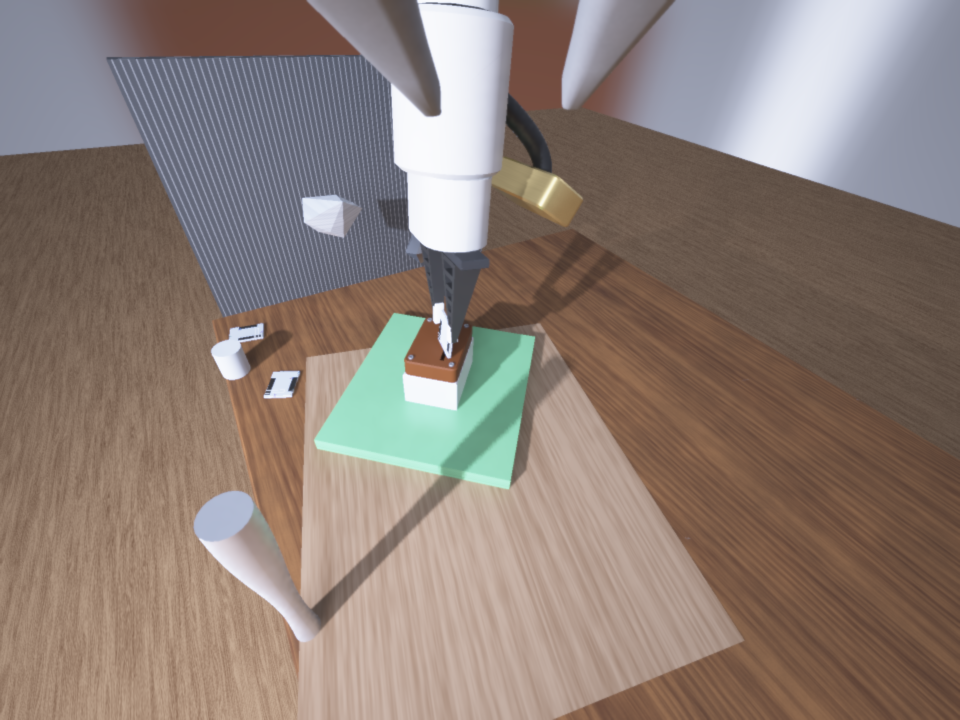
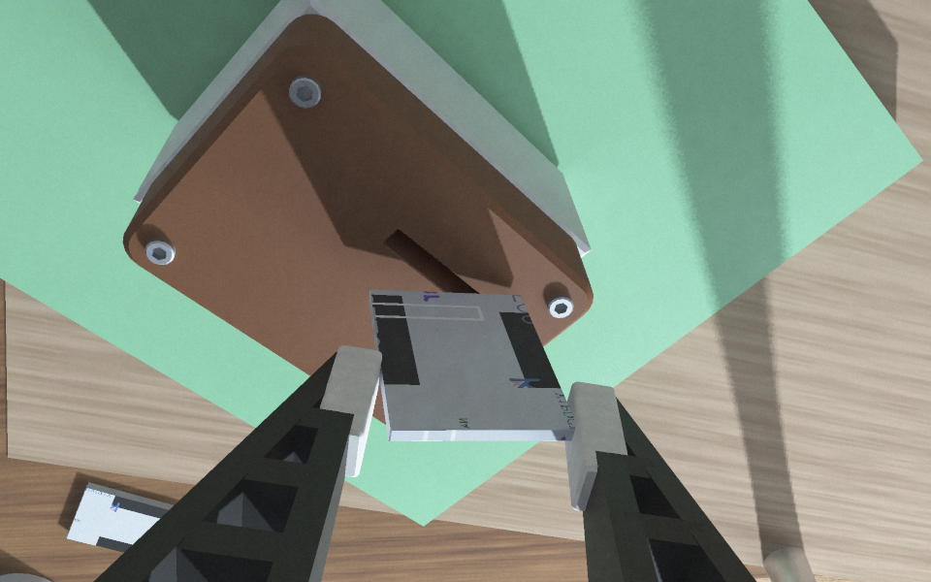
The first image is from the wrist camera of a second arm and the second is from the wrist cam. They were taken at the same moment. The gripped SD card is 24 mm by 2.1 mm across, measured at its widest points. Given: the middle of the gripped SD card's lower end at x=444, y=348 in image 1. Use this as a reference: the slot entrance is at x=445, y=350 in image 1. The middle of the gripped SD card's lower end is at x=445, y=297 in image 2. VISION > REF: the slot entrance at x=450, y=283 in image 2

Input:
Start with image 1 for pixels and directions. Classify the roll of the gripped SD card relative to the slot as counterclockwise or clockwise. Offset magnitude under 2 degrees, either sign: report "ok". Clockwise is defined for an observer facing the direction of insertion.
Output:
counterclockwise
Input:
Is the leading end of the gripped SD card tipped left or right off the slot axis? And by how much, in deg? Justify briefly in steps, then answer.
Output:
Leading end at x=444, y=348
30 mm back along its center line: x=447, y=321
If it were straight, that would be at x=443, y=319
The difference has a component of 3.3 px right
At about 1.28 px/mm, that's 3.3 / 1.28 = 2.6 mm
Its rear end leans asin(2.6 / 30) = 5° that way, so its leading end points left
So: left, 5 degrees
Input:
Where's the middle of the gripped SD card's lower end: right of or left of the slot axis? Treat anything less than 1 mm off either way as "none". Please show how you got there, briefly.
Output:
Leading end at x=444, y=348, slot at x=445, y=350
Gap along the axis ≈ 2.3 mm
Pushed straight in, it lands at x=444, y=350
Its miss has a component of 1.6 px left
Scale that way ≈ 1.2 px/mm
Offset = 1.6 / 1.2 = 1.3 mm
So: left
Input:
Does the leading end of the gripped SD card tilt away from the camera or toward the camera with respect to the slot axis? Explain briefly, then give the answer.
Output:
Leading end at x=444, y=348
30 mm back along its center line: x=447, y=321
If it were straight, that would be at x=443, y=319
The difference has a component of 1.8 px toward the camera
At about 0.77 px/mm, that's 1.8 / 0.77 = 2.3 mm
Its rear end leans asin(2.3 / 30) = 4° that way, so its leading end points away from the camera
So: away
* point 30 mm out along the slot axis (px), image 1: x=445, y=321
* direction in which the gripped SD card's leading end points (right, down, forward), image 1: [-0.14, 0.69, 0.71]
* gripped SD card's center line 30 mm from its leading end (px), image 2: x=482, y=424
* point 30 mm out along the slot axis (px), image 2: x=462, y=414
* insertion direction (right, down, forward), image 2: [-0.07, -0.57, 0.82]
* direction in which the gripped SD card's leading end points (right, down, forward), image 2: [-0.18, -0.53, 0.83]
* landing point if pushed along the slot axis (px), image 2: x=445, y=289
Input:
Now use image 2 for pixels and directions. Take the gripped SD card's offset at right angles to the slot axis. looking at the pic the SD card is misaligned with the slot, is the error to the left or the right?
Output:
to the left
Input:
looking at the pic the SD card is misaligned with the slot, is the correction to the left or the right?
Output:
to the right
